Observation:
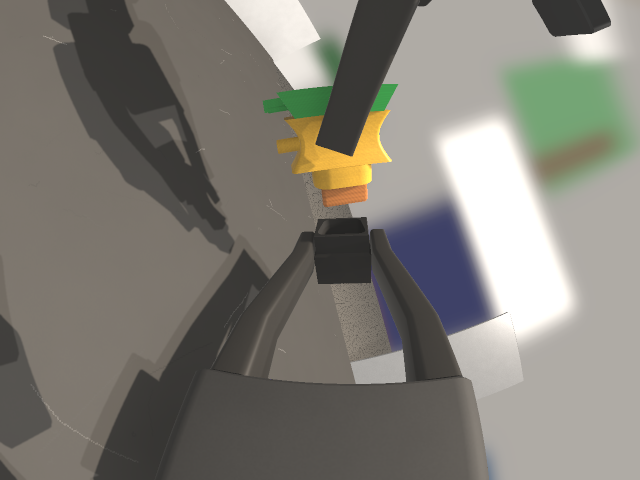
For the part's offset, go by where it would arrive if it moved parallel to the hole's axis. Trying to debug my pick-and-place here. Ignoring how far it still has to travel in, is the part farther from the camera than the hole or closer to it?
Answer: Closer
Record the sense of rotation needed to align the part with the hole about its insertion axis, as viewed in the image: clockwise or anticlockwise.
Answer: clockwise
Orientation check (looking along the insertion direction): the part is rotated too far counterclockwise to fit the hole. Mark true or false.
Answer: True
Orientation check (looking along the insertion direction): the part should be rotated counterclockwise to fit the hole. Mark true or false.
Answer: False
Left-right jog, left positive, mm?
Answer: 2 mm
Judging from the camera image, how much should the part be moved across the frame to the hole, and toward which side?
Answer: 2 mm toward the left
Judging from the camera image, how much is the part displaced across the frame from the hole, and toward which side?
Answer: 2 mm toward the right
